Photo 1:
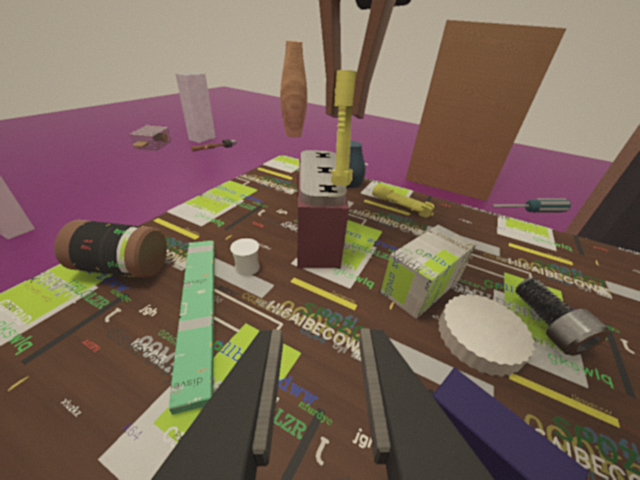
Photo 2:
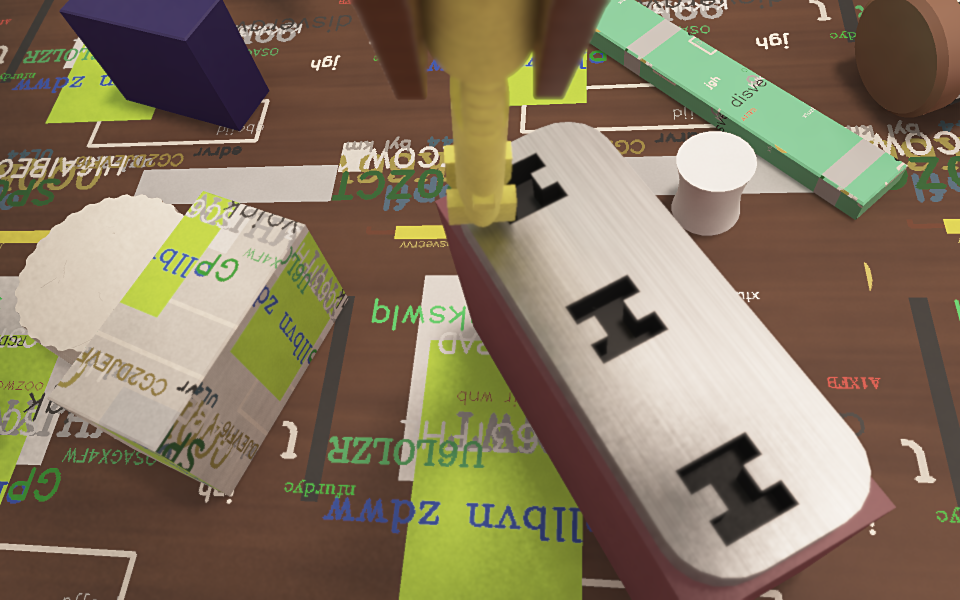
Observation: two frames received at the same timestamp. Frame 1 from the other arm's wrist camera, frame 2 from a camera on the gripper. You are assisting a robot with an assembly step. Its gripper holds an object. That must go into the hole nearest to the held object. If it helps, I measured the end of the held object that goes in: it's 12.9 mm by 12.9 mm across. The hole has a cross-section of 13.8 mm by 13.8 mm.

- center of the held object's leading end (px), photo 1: [341, 184]
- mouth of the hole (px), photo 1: [328, 188]
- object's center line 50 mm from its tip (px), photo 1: [345, 113]
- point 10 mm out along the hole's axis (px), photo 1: [329, 176]
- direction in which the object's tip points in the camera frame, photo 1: [-0.04, 0.92, 0.39]
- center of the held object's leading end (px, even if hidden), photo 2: [479, 198]
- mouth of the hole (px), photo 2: [523, 187]
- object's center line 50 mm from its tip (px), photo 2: [479, 42]
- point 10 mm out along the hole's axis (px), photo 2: [519, 156]
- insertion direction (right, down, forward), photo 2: [0.13, 0.49, 0.86]
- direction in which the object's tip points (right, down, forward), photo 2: [0.00, 0.30, 0.95]
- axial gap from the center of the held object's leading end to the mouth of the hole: 0.38 cm
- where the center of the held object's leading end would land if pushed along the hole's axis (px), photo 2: [482, 209]
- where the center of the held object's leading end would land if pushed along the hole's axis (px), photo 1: [340, 188]
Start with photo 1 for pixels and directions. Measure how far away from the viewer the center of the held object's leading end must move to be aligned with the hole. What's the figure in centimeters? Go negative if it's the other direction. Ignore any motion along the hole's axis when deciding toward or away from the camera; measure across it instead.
-0.18
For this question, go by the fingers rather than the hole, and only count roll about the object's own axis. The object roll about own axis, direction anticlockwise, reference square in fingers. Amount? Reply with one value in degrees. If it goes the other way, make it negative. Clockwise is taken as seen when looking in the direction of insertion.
4.2
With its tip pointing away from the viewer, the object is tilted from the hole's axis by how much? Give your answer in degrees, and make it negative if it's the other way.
-14.0
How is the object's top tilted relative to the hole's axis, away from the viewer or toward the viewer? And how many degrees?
away, 14.0°
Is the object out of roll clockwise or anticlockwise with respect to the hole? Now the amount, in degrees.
clockwise, 23.4°
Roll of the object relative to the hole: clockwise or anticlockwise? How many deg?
clockwise, 23.4°
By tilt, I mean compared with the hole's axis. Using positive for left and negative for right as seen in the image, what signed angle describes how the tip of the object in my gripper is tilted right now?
-3.0°
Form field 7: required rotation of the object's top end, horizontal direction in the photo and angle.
Right, 3.0°
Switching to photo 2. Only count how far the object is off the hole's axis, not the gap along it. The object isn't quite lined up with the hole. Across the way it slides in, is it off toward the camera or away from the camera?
toward
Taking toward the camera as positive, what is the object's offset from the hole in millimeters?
3.8 mm
